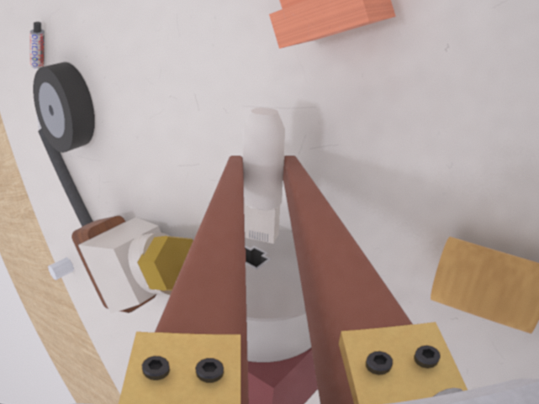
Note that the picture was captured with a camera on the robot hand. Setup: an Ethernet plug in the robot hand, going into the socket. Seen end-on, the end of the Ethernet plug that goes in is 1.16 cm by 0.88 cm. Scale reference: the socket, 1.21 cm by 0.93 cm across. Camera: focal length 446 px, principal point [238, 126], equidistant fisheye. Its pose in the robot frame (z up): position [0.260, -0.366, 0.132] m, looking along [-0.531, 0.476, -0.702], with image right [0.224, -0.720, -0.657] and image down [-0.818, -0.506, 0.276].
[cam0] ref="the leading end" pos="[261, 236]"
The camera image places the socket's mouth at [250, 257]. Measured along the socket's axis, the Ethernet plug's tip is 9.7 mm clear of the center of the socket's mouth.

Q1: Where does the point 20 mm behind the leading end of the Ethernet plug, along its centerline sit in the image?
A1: [262, 189]

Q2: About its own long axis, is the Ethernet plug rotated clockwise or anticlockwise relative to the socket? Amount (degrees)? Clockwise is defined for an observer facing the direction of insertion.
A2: 19.6° anticlockwise

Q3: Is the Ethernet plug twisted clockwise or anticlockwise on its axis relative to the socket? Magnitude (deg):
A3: 19.6° anticlockwise

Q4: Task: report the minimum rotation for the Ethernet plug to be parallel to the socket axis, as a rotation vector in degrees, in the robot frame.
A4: [0, -1, -1]

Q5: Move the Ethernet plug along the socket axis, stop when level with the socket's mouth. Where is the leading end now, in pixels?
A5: [260, 256]

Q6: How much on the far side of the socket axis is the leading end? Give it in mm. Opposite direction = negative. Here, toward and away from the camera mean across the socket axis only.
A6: 0.6

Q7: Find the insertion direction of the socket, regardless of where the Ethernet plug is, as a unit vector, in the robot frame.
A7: [-0.96, -0.29, 0.00]

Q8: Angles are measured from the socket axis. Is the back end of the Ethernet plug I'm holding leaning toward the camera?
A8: No.

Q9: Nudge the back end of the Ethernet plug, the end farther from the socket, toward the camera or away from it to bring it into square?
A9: Toward the camera

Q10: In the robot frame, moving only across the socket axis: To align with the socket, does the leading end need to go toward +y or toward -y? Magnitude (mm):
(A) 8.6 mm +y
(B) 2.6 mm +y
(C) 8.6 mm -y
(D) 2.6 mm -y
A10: B

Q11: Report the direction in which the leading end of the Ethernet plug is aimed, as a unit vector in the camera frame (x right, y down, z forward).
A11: [0.00, 0.94, 0.34]

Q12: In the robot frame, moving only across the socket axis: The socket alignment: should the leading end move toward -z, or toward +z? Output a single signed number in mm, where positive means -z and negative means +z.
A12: -3.0

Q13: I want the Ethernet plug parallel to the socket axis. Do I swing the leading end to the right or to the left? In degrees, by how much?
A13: 0.5° left
